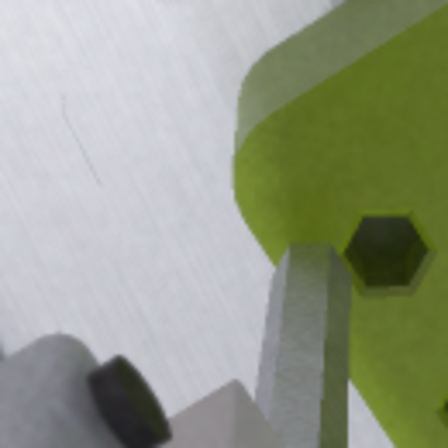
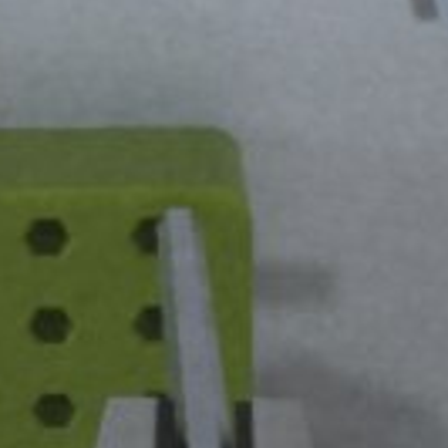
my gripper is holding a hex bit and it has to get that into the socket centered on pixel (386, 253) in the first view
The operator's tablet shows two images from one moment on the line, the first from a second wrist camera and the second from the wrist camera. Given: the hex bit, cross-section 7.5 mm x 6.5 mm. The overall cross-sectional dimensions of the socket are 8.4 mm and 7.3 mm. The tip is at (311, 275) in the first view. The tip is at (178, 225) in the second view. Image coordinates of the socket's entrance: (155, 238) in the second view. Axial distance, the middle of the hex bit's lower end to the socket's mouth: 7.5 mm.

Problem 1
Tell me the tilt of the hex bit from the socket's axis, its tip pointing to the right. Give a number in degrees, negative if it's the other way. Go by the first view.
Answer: +2.2
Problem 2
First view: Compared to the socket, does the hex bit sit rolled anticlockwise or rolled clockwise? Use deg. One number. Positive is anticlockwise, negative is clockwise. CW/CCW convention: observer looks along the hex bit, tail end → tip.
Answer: -0.4
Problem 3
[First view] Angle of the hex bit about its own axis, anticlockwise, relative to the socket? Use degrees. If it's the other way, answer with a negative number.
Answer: -0.4
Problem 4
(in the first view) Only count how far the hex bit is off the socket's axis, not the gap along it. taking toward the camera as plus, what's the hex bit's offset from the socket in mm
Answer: +1 mm
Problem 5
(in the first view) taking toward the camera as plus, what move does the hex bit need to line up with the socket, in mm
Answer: -1 mm
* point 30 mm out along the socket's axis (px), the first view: (403, 362)
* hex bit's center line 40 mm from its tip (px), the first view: (298, 432)
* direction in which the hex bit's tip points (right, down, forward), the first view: [-0.03, -0.43, 0.90]
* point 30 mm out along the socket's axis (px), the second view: (153, 326)
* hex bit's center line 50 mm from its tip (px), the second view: (195, 384)
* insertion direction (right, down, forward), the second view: [-0.02, -0.28, 0.96]
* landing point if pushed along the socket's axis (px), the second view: (178, 206)
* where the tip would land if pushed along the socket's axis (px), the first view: (310, 251)
